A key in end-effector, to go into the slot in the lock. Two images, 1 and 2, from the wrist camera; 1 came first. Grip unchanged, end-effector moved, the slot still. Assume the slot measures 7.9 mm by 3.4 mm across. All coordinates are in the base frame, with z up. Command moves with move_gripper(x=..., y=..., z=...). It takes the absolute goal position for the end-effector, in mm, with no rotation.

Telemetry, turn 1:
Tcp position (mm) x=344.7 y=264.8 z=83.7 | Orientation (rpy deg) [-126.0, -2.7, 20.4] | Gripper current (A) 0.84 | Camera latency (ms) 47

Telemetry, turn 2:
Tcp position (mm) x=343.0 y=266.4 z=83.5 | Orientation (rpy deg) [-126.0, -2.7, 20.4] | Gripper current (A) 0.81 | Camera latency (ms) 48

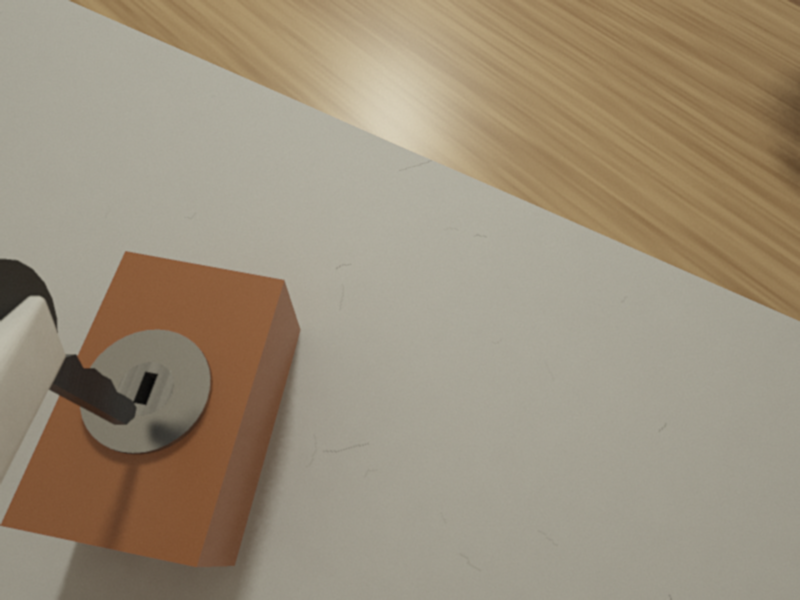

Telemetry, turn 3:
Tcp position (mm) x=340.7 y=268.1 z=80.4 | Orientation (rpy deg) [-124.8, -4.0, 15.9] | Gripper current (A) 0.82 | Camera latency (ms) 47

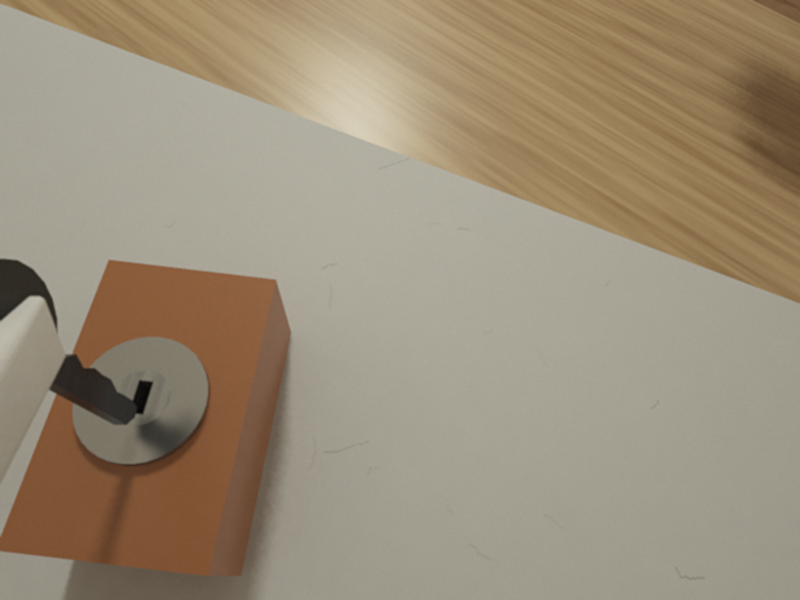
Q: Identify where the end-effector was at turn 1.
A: x=344.7 y=264.8 z=83.7

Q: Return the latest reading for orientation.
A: [-124.8, -4.0, 15.9]

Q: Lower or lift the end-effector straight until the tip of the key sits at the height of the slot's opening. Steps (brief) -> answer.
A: Now at x=340.7 y=268.1 z=80.4
Move by x=0.0 y=0.0 z=-4.1
x: 340.7 + 0.0 = 340.7
y: 268.1 + 0.0 = 268.1
z: 80.4 - 4.1 = 76.3
=> move_gripper(x=340.7, y=268.1, z=76.3)
